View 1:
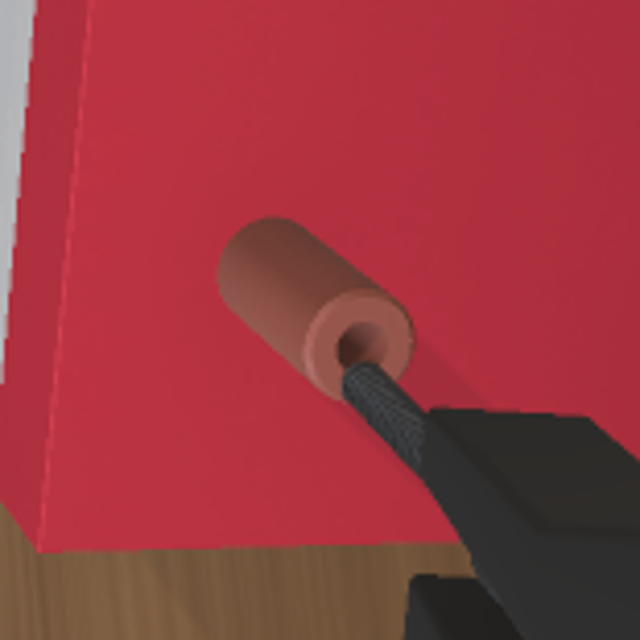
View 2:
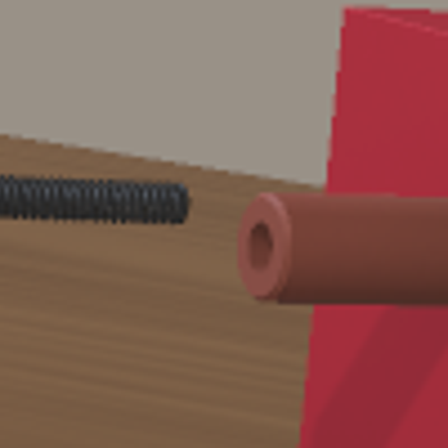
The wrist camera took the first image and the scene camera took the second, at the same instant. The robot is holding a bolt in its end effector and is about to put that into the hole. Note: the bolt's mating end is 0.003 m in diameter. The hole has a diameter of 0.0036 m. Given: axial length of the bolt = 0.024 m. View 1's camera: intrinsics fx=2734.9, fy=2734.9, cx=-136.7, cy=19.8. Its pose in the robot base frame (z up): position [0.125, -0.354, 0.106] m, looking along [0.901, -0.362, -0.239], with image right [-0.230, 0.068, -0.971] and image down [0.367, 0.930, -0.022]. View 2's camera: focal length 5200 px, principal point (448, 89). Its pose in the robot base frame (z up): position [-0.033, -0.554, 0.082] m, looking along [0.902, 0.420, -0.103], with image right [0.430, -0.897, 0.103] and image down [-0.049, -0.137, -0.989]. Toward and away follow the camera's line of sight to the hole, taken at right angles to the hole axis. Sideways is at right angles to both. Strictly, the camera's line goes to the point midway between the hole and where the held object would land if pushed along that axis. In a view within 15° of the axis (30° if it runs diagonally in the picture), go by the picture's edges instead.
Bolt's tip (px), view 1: (361, 381)
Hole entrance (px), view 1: (362, 348)
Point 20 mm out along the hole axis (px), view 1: (504, 467)
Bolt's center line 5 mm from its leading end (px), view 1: (394, 416)
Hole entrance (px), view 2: (260, 247)
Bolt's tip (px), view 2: (181, 203)
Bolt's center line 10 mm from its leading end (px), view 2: (44, 198)
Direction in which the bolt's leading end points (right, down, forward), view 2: [0.89, 0.04, 0.44]
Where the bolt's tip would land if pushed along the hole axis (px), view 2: (265, 206)
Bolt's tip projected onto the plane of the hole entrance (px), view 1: (320, 346)
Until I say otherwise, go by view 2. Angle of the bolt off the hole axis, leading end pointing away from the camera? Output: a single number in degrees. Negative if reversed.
-4
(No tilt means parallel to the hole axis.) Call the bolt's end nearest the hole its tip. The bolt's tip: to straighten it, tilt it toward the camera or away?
Away, by 4°.
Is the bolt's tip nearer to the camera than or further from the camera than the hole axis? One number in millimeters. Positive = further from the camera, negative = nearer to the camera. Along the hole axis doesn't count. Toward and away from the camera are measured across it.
-0.6
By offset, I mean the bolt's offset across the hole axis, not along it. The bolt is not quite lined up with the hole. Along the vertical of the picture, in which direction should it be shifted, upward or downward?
Downward
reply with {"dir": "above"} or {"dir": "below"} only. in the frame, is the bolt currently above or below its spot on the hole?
{"dir": "above"}
